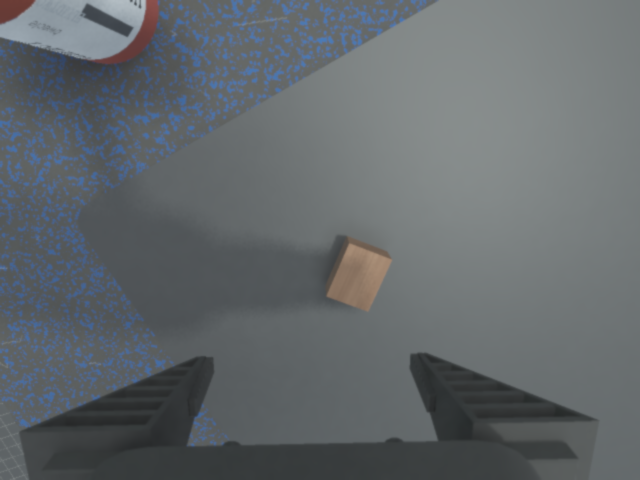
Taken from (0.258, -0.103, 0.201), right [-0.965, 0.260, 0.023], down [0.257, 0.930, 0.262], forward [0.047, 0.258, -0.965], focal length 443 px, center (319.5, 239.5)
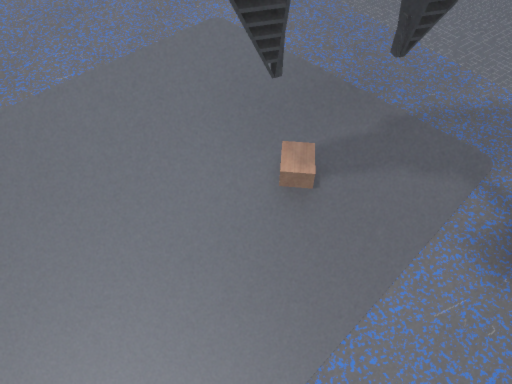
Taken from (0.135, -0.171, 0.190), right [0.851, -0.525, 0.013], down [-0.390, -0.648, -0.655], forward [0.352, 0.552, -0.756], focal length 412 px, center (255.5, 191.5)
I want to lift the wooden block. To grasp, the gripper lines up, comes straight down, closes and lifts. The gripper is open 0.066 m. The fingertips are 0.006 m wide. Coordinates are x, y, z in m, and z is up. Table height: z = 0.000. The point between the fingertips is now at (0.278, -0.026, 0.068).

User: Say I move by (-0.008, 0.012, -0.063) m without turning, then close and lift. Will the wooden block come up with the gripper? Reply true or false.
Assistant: false

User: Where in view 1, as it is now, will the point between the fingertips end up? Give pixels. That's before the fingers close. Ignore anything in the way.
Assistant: (333, 310)
